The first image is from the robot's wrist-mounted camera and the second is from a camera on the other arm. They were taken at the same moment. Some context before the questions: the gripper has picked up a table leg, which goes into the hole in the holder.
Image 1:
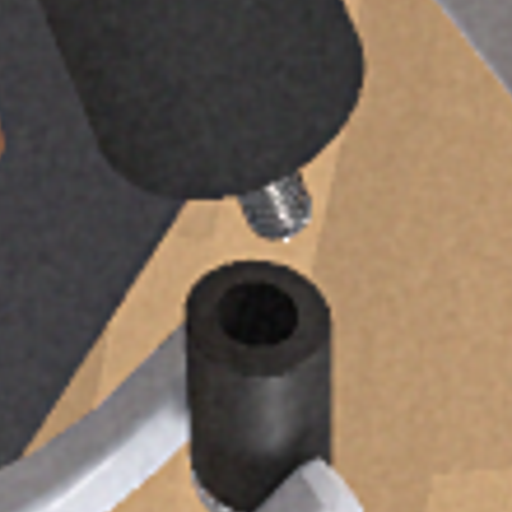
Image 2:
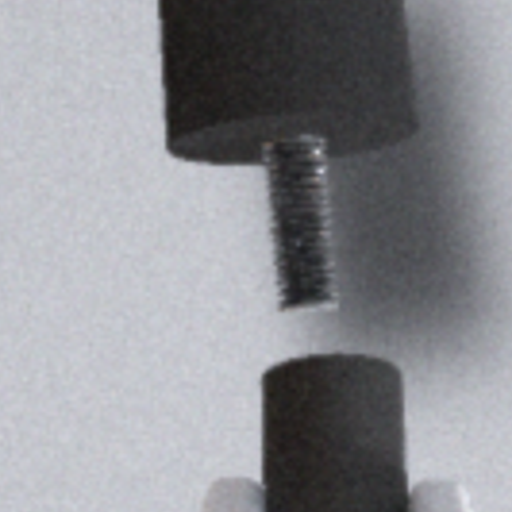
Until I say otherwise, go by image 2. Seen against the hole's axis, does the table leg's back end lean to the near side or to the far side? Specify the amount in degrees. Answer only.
Near side, 16.9°
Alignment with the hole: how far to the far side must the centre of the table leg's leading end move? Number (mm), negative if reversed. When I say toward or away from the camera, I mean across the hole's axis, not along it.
-5.0
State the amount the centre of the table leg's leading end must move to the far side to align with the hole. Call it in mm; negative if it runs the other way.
-5.0
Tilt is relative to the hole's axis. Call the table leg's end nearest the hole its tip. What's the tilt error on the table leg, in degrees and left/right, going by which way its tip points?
3.5° right
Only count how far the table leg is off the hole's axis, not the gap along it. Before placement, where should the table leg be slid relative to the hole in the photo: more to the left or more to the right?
It should be slid more to the right.
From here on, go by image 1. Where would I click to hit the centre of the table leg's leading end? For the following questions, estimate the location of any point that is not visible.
(280, 213)
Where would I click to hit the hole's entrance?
(257, 313)
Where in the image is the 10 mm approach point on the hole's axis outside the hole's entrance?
(255, 245)
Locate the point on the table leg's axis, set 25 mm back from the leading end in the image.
(213, 54)
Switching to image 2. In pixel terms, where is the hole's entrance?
(331, 374)
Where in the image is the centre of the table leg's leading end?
(308, 309)
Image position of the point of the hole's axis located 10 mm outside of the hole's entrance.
(329, 295)
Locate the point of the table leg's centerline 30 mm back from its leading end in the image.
(285, 62)
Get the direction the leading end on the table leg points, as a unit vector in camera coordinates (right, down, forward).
[0.09, 0.99, 0.08]
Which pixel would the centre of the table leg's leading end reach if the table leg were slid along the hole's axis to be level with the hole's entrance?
(310, 387)
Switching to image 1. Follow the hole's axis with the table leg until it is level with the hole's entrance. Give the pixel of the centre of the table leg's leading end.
(281, 281)
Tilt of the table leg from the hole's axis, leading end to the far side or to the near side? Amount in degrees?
Far side, 6.1°
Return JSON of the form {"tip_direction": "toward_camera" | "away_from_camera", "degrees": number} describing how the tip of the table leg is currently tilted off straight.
{"tip_direction": "away_from_camera", "degrees": 6.1}
